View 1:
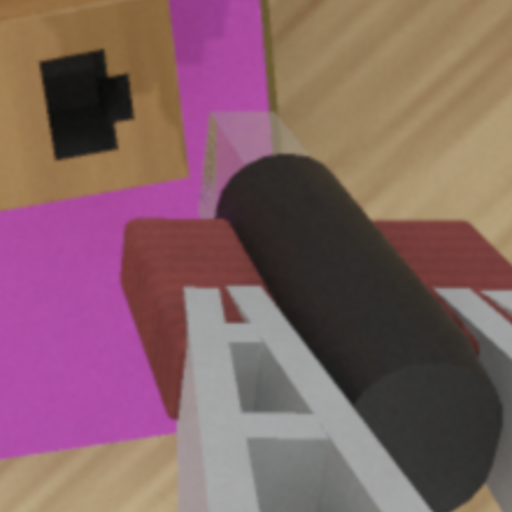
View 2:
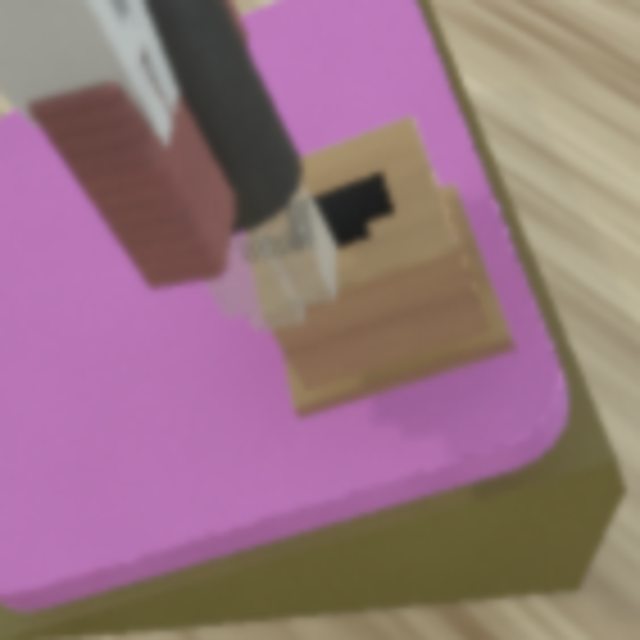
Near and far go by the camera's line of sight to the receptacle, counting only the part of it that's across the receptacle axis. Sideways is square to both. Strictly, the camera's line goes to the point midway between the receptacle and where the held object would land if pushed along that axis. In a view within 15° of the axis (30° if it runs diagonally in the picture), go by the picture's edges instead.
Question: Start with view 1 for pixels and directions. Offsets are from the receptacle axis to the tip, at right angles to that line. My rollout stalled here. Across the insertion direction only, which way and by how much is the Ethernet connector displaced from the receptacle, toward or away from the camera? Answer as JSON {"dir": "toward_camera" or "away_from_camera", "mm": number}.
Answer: {"dir": "away_from_camera", "mm": 10.6}

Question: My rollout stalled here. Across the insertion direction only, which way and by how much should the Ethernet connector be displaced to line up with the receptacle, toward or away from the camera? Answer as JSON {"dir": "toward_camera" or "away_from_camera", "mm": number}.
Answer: {"dir": "toward_camera", "mm": 10.6}

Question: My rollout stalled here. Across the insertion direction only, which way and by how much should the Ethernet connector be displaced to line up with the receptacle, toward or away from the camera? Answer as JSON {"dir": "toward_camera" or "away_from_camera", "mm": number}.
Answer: {"dir": "toward_camera", "mm": 10.6}

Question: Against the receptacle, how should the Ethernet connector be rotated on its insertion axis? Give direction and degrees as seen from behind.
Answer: Anticlockwise 12°

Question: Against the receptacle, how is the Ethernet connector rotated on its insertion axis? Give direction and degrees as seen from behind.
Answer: Clockwise 12°

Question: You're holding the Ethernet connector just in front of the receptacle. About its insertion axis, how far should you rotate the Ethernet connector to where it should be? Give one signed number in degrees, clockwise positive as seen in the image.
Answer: -12°

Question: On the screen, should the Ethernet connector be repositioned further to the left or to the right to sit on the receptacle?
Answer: It should be repositioned further to the left.
